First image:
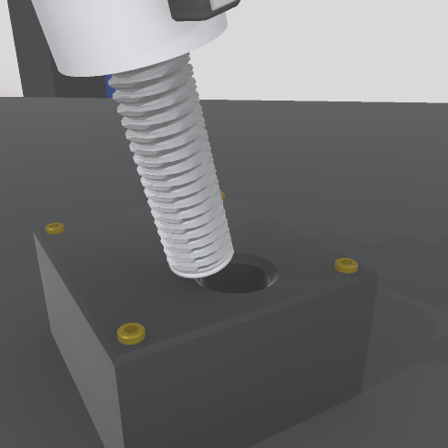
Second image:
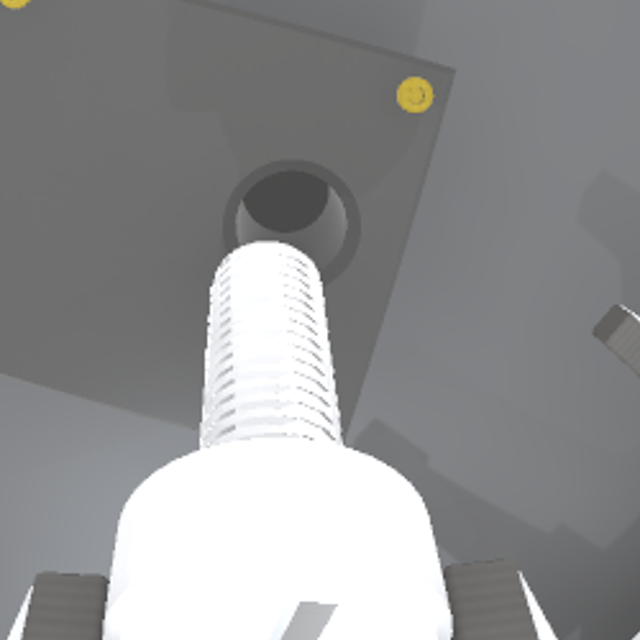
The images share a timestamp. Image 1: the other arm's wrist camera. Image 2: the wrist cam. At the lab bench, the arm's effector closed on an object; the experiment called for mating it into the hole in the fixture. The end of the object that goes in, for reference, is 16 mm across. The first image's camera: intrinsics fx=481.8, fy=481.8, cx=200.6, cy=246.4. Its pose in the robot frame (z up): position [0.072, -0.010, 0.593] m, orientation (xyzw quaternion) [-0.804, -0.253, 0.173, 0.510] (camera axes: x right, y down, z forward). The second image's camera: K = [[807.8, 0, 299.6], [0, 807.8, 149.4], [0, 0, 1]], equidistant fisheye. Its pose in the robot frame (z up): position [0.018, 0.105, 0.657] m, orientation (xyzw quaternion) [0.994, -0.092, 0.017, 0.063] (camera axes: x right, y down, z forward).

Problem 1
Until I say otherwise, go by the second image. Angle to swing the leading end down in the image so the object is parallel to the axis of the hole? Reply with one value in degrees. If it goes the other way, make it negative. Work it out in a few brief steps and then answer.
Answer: Leading end at (266, 285)
50 mm back along its center line: (275, 561)
If it were straight, that would be at (270, 448)
The difference has a component of 123.7 px down in the image
At about 9.0 px/mm, that's 123.7 / 9.0 = 13.7 mm
Its tail end leans asin(13.7 / 50) = 16° that way, so its leading end points up in the image
Answer: 16
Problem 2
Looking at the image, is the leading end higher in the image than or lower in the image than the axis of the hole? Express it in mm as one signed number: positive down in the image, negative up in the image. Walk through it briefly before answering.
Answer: Leading end at (266, 285), hole at (291, 228)
Gap along the axis ≈ 5.1 mm
Pushed straight in, it lands at (266, 276)
Its miss has a component of 47.6 px down in the image
Scale that way ≈ 6.42 px/mm
Offset = 47.6 / 6.42 = 7.4 mm
Answer: 7.4
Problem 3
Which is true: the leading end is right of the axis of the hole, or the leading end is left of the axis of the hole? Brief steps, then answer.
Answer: Leading end at (266, 285), hole at (291, 228)
Gap along the axis ≈ 5.1 mm
Pushed straight in, it lands at (266, 276)
Its miss has a component of 25.9 px left
Scale that way ≈ 6.65 px/mm
Offset = 25.9 / 6.65 = 3.9 mm
Answer: Left
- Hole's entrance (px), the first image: (234, 271)
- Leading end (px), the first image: (201, 257)
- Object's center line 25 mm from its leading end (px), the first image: (174, 162)
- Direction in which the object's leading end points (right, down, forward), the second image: [-0.05, -0.39, 0.92]
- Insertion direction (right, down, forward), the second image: [-0.05, -0.12, 0.99]
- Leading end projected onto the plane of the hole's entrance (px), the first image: (201, 276)
